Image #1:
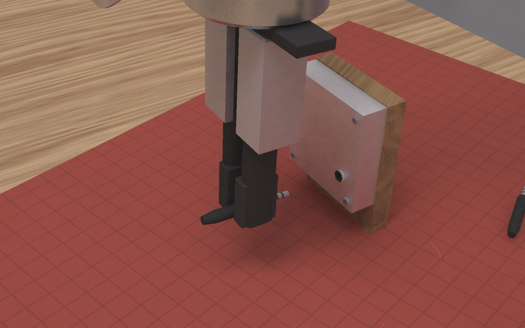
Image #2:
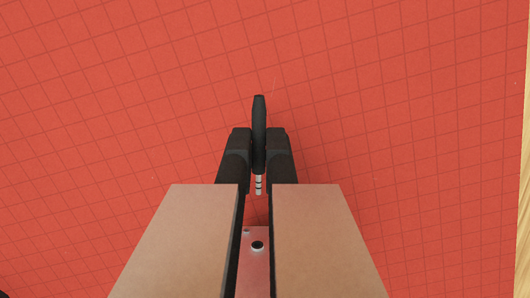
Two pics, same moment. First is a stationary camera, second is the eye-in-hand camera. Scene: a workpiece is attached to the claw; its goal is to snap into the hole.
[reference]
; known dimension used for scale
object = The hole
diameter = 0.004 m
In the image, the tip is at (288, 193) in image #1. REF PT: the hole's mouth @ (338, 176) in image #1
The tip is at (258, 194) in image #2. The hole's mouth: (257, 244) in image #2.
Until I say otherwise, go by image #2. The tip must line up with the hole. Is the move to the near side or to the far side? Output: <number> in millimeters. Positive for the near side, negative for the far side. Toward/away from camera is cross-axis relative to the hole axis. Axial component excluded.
-0.7
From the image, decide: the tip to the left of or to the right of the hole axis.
right
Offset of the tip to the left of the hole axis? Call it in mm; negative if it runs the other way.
-0.9
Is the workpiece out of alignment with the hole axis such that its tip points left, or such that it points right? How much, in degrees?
left, 1 degree
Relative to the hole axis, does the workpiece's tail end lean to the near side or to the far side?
near side
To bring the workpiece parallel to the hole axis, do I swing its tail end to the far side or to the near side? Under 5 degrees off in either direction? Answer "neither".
neither
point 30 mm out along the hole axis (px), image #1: (296, 192)
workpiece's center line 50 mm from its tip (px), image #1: (209, 218)
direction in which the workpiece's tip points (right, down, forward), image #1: [0.85, -0.24, 0.46]
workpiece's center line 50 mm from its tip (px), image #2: (259, 104)
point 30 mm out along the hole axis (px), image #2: (256, 201)
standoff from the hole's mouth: 34.9 mm
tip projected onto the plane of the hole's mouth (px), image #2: (258, 245)
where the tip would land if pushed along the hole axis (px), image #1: (337, 174)
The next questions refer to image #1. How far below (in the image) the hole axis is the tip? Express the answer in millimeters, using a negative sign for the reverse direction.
-1.1
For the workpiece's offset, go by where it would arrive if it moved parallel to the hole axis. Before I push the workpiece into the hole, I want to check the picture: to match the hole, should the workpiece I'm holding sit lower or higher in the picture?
lower
